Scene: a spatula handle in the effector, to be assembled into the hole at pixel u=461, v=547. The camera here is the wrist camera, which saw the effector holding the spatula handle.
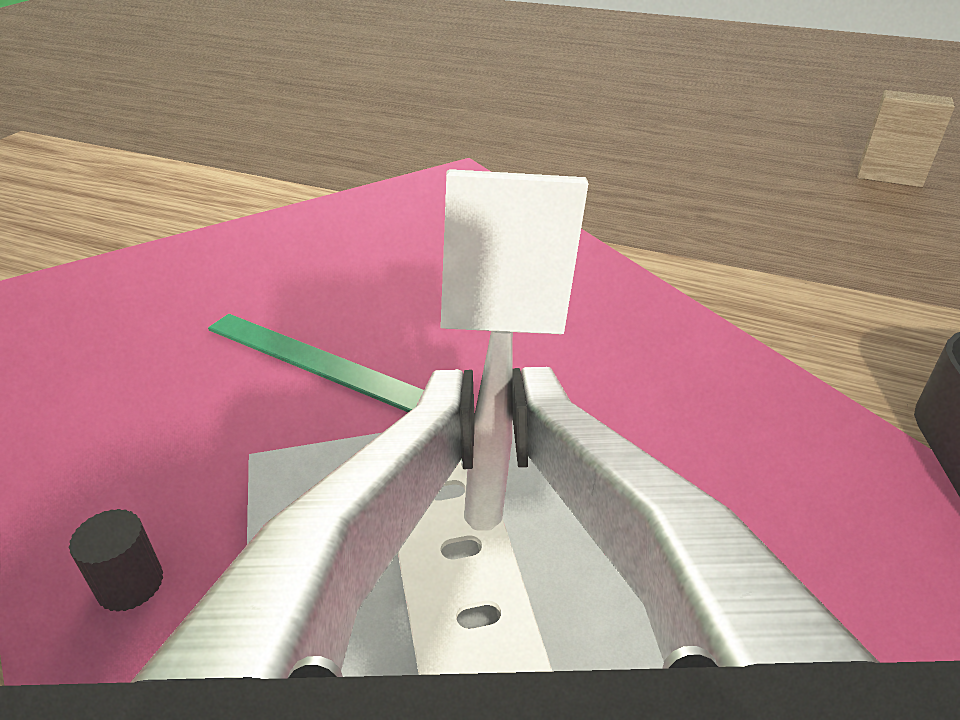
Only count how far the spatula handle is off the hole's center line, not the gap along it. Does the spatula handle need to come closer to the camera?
No.

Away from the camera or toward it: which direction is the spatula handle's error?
Toward the camera.

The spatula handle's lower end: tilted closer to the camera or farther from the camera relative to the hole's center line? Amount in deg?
1.1° closer

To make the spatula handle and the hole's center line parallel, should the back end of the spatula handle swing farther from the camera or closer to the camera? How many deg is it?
1.1° closer
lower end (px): [482, 525]
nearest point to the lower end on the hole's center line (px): [460, 509]
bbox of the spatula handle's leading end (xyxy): [470, 520, 493, 530]

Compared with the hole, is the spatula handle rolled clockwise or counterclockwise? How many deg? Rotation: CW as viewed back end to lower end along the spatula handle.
12.6° clockwise

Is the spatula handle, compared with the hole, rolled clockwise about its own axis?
yes
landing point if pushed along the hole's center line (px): [482, 563]

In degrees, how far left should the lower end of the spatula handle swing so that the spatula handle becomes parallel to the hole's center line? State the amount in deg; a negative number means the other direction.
-4.0

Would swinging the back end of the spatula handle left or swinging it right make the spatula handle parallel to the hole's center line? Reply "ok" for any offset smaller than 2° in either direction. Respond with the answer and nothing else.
left
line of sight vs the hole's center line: 37.3°
